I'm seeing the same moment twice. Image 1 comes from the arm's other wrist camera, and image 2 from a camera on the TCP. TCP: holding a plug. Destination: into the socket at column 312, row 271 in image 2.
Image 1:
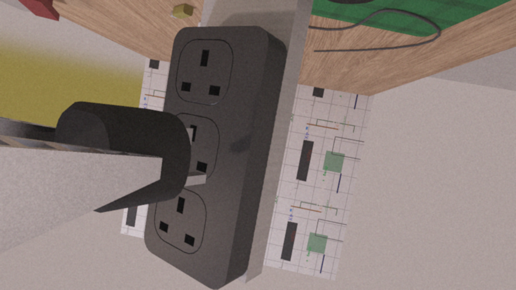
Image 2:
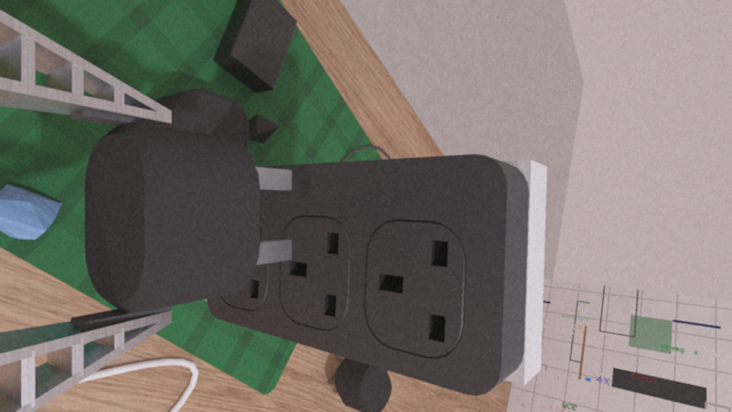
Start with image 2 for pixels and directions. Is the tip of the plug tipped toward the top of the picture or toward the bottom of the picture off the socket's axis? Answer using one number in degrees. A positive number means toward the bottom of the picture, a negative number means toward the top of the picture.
-2.7
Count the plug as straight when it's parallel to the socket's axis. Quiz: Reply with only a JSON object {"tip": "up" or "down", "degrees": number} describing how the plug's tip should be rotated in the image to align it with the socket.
{"tip": "down", "degrees": 2.7}
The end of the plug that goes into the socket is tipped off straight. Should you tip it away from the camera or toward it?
toward
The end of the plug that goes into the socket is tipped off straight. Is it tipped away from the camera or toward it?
away
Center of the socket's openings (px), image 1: [190, 146]
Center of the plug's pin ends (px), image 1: [188, 152]
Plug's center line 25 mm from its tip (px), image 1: [140, 153]
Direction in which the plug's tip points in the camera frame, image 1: [0.58, 0.00, 0.82]
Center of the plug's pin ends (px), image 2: [268, 214]
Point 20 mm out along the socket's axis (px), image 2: [270, 276]
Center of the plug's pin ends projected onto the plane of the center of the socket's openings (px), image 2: [313, 216]
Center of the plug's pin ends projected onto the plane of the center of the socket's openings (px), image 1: [217, 152]
